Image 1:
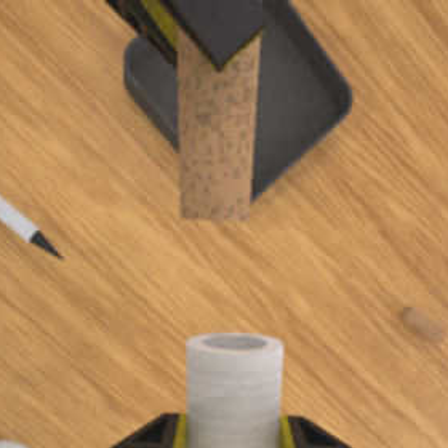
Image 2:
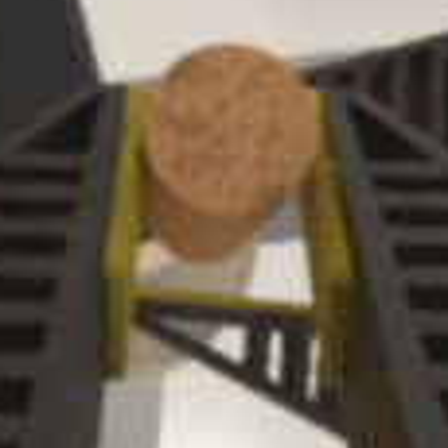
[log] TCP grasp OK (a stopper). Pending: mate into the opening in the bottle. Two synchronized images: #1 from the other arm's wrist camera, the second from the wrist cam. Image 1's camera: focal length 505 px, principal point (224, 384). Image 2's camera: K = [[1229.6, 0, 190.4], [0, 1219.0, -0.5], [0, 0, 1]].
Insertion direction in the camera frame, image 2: [-0.03, 0.32, 0.95]
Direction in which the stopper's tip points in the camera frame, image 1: [-0.03, 0.95, 0.32]
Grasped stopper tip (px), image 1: (214, 220)
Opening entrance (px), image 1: (234, 342)
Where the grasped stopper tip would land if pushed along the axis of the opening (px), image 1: (212, 352)
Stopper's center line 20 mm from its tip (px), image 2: (214, 171)
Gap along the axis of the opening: 25.2 mm
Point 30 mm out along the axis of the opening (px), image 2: (119, 148)
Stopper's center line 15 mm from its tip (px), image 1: (216, 130)
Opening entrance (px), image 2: (126, 193)
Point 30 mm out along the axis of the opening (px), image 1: (238, 195)
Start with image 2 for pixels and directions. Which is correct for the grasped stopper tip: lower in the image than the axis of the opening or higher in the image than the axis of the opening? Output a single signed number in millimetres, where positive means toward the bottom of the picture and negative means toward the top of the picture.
5.5
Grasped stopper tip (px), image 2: (202, 206)
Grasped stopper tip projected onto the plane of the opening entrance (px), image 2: (195, 235)
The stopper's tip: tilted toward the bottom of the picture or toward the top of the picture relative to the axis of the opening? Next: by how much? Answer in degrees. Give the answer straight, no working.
1 degree down
